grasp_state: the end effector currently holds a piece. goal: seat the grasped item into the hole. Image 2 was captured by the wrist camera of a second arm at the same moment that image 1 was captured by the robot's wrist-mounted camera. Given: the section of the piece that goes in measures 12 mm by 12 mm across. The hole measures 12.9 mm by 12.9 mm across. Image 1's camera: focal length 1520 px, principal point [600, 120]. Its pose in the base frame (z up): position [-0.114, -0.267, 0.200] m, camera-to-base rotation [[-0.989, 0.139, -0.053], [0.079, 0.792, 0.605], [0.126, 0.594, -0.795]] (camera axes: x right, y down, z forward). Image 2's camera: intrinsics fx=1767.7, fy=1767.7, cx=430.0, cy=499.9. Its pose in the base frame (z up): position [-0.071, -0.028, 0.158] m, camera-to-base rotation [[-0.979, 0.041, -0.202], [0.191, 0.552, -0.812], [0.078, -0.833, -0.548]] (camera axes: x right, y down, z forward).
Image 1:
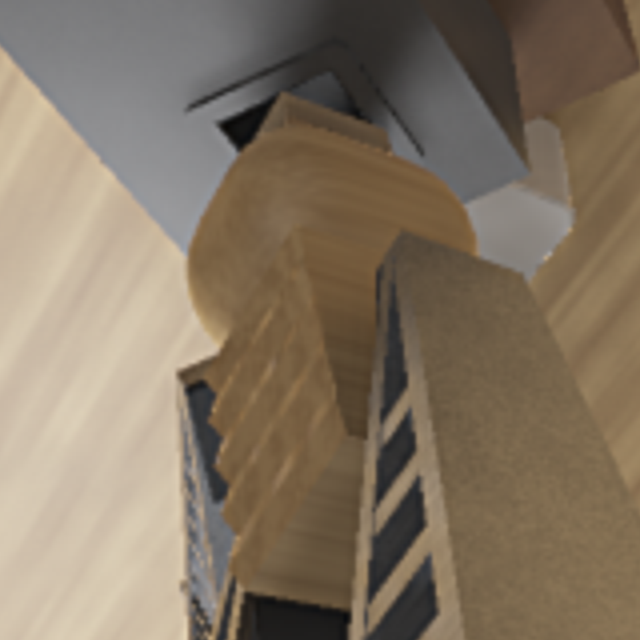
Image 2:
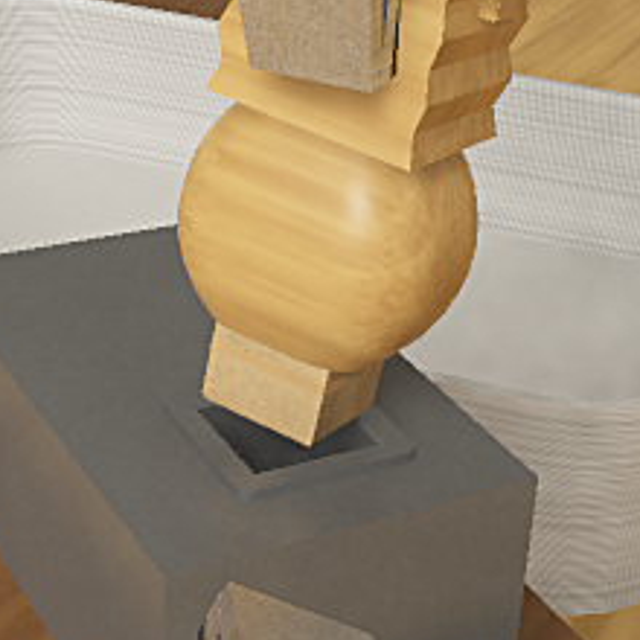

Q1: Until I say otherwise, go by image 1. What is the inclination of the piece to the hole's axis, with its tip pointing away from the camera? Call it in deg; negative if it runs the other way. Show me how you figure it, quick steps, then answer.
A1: Tip at [307, 153]
30 mm back along its center line: [354, 339]
If it were straight, that would be at [297, 362]
The difference has a component of 20.0 px towards the camera
At about 8.16 px/mm, that's 20.0 / 8.16 = 2.5 mm
Its back end leans asin(2.5 / 30) = 5° that way, so its tip points away from the camera
So: 5

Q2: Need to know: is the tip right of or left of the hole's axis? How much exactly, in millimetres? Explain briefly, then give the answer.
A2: Tip at [307, 153], hole at [308, 142]
Gap along the axis ≈ 2.0 mm
Pushed straight in, it lands at [307, 141]
Its miss has a component of 0.5 px left
Scale that way ≈ 9.73 px/mm
Offset = 0.5 / 9.73 = 0.1 mm
So: 0.1 mm left

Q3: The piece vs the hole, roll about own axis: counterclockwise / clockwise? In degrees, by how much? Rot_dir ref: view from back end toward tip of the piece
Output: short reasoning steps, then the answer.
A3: Across its tip, its midline runs from [256, 136] to [355, 170]
Matched to the hole, that would run from [277, 115] to [335, 189]
So it's rolled about 32° counterclockwise
So: 32° counterclockwise
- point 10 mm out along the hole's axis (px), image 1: [305, 203]
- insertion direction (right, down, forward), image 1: [-0.13, -0.59, 0.79]
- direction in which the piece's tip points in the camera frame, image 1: [-0.29, -0.53, 0.80]
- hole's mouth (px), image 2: [287, 422]
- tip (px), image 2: [287, 404]
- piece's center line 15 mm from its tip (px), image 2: [321, 259]
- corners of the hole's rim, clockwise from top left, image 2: [197, 404], [315, 378], [379, 441], [256, 470]
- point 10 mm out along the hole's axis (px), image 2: [291, 330]
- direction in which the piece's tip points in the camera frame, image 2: [-0.24, 0.85, 0.47]
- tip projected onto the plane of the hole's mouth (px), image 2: [287, 422]

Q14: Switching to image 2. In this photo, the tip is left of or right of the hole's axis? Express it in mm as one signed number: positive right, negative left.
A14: 0.0
